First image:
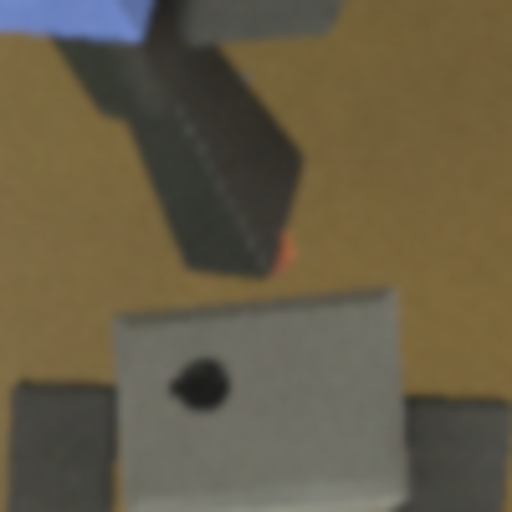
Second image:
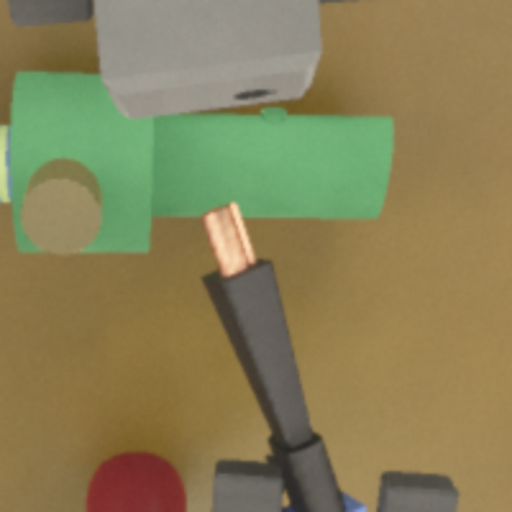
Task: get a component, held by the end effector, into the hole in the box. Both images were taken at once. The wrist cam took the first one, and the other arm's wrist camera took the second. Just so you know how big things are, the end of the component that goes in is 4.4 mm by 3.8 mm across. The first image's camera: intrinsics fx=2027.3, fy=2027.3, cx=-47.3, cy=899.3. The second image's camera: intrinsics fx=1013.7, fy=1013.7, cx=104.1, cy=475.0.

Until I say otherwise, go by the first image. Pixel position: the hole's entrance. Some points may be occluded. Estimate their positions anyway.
(203, 385)
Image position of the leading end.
(268, 255)
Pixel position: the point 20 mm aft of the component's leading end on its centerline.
(194, 125)
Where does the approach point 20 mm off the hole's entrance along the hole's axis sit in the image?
(204, 342)
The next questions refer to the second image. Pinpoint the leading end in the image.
(214, 210)
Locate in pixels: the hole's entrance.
(251, 94)
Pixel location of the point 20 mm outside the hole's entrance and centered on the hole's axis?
(265, 280)
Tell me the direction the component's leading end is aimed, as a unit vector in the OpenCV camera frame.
[-0.37, -0.87, -0.32]
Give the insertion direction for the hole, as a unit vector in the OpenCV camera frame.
[-0.10, -0.98, -0.14]
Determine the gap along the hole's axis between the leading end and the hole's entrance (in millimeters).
11.1
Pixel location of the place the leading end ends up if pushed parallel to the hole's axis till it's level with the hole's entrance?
(207, 113)
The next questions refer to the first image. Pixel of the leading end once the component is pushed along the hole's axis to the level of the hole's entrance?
(263, 285)
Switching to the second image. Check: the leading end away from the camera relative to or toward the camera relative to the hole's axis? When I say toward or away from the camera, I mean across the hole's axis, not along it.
Away
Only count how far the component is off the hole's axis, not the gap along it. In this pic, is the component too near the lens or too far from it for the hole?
Too far
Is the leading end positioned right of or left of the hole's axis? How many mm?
5.1 mm left
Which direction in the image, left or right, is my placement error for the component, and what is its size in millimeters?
Left, 5.1 mm
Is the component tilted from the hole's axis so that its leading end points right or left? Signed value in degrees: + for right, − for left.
-14
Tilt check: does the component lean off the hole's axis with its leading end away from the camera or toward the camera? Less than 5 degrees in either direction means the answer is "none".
Toward
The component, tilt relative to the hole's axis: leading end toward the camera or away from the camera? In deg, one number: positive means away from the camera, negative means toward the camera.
-14
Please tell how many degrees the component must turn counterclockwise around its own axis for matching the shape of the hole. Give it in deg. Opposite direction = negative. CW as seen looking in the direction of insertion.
18
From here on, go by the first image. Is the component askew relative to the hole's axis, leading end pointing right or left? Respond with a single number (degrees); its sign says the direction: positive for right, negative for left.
15
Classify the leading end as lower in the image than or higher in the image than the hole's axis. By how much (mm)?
7.5 mm higher
